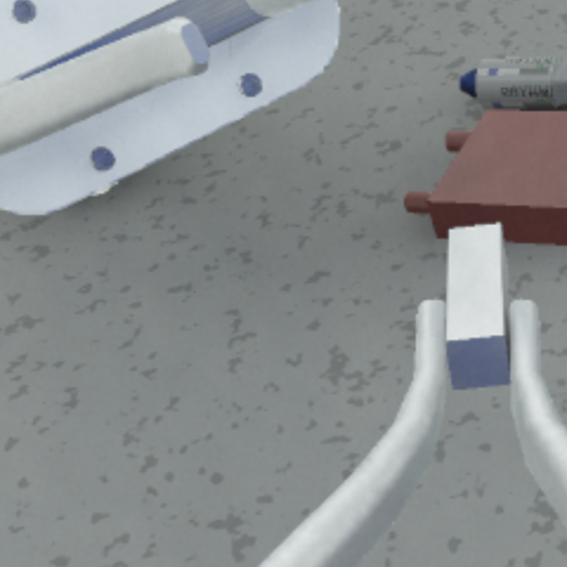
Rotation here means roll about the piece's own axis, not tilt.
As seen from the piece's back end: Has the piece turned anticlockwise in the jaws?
yes
